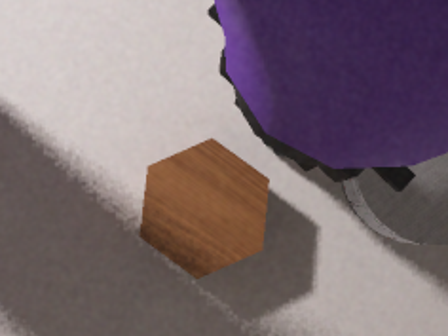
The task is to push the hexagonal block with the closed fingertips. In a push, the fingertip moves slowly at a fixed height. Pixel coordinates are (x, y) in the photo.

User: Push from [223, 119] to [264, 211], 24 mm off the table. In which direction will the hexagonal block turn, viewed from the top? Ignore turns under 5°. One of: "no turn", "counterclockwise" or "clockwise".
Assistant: clockwise
